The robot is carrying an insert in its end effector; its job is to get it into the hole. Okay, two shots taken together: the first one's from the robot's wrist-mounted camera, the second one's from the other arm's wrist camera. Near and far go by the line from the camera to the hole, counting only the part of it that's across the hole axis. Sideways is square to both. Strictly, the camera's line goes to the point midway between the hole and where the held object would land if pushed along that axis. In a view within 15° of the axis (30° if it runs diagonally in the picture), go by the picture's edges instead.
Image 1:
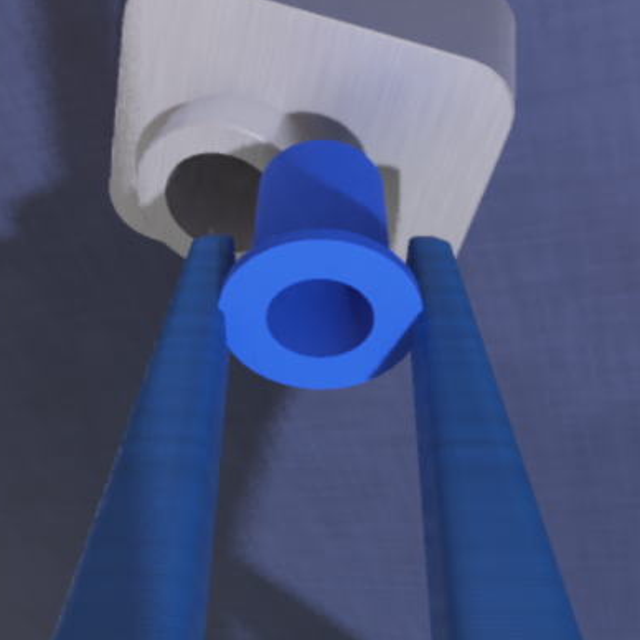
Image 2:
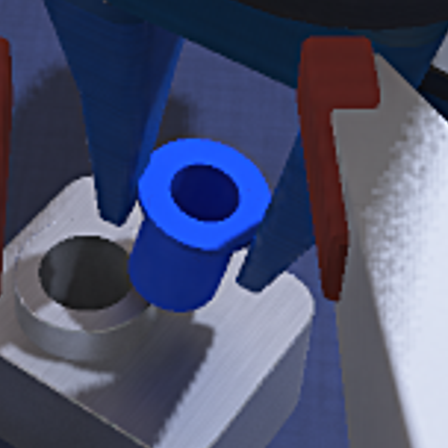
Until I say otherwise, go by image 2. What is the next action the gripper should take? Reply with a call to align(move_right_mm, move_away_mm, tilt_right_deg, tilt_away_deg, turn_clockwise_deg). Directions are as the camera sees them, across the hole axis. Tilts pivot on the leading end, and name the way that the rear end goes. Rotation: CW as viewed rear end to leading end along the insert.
align(-17.3, 0.5, -10, 5, 0)
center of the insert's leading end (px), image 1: x=321, y=192
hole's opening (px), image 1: x=222, y=204
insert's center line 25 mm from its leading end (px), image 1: x=320, y=309
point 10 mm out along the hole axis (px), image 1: x=203, y=242
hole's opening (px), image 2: x=86, y=272
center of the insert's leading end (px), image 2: x=174, y=271
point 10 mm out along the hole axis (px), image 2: x=87, y=240
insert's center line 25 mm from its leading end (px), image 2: x=203, y=198
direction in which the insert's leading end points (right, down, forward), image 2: [-0.18, 0.64, 0.74]
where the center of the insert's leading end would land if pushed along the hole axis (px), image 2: x=173, y=277
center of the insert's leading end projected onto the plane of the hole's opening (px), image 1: x=323, y=185
